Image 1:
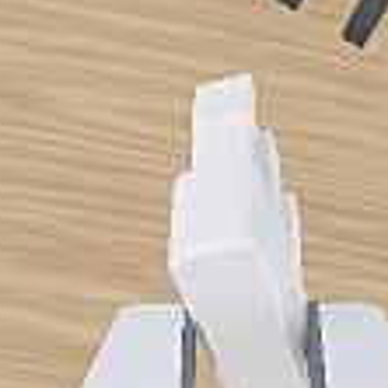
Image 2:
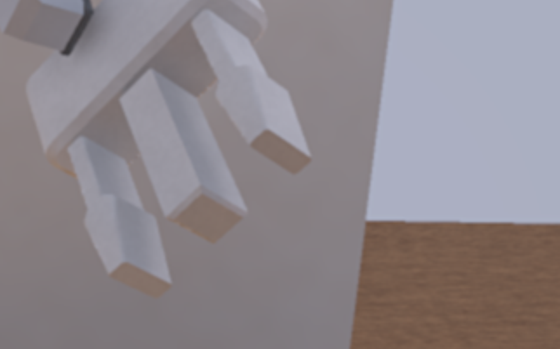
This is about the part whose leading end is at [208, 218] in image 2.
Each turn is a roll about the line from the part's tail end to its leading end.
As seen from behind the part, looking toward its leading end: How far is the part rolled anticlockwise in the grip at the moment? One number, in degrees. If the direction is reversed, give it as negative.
17
